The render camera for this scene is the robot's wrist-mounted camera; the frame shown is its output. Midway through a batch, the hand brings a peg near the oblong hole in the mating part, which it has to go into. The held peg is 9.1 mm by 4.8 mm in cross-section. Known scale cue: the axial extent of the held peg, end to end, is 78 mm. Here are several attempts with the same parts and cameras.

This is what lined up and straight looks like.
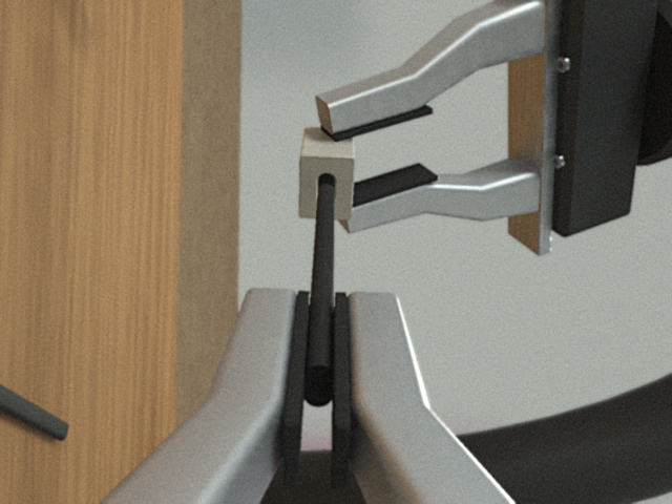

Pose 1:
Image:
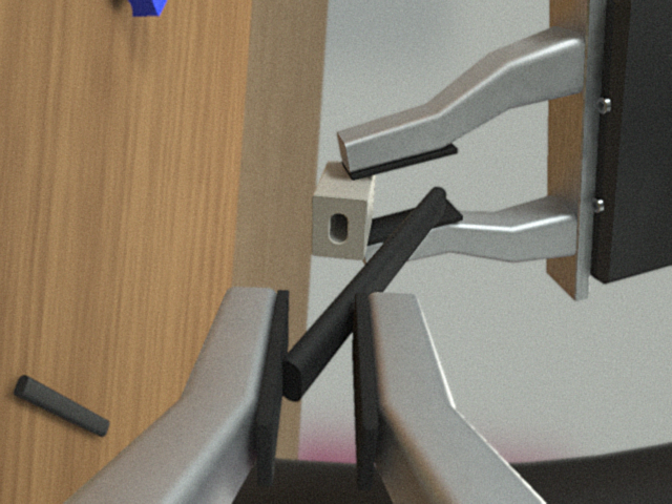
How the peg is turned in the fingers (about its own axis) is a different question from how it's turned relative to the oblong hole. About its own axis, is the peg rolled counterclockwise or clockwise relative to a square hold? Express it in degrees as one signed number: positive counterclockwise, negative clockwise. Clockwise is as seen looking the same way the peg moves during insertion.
1
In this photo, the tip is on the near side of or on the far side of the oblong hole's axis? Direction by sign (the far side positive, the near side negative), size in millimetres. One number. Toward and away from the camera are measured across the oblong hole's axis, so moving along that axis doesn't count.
-14.1
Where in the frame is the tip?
(437, 201)

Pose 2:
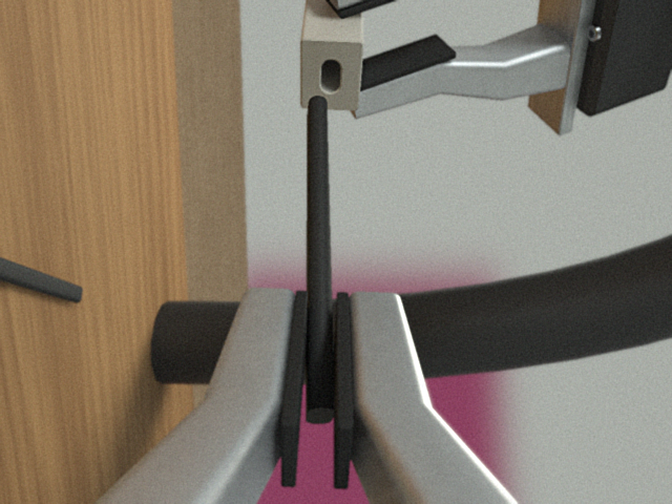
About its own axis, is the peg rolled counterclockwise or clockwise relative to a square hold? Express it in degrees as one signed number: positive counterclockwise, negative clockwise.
-5
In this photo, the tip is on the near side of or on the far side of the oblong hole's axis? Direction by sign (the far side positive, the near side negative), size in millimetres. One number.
2.4
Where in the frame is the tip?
(316, 109)

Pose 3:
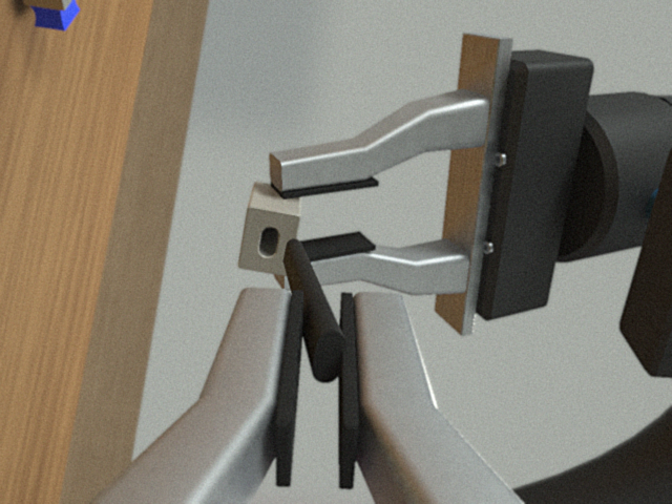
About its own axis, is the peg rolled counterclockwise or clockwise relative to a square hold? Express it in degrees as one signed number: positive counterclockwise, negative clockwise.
-9
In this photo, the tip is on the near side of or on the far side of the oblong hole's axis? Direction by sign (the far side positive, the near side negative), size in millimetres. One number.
0.9
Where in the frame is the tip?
(292, 253)

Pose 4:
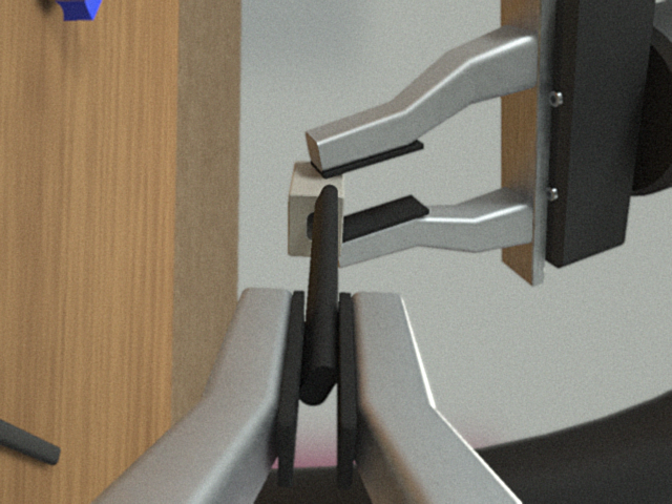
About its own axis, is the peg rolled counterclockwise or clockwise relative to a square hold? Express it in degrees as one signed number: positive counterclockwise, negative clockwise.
-24
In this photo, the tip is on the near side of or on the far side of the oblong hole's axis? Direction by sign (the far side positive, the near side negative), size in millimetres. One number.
-9.4
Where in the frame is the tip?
(326, 198)

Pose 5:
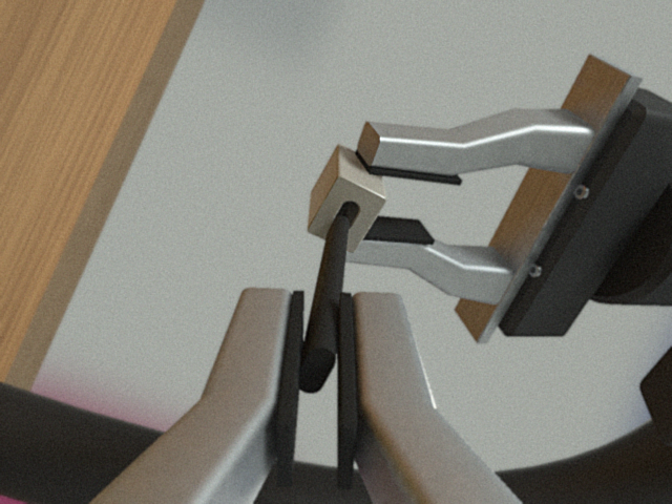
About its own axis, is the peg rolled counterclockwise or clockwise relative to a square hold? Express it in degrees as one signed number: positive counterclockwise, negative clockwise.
-23
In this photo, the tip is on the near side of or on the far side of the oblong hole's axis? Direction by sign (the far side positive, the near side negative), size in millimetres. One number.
4.1
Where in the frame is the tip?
(337, 230)

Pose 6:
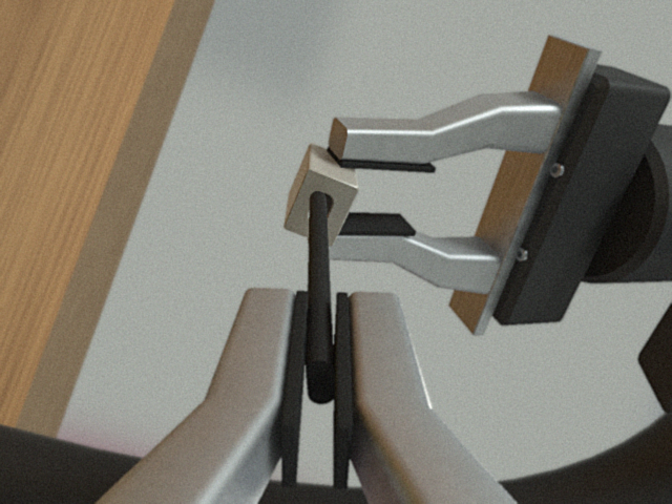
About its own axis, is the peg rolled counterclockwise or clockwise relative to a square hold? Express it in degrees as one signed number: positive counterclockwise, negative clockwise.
6
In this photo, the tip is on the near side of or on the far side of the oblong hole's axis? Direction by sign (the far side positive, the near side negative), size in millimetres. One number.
-1.9
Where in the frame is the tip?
(318, 205)

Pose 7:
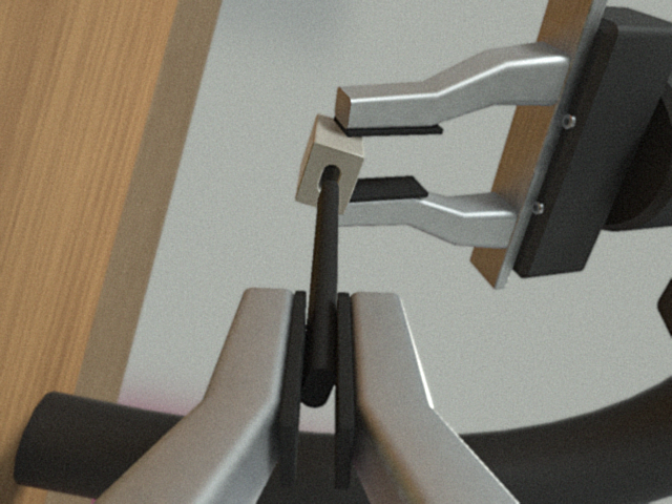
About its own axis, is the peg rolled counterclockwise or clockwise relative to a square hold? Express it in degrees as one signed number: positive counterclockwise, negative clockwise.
-16
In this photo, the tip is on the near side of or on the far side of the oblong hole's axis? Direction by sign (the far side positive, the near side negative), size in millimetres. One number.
0.0
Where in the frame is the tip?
(328, 194)
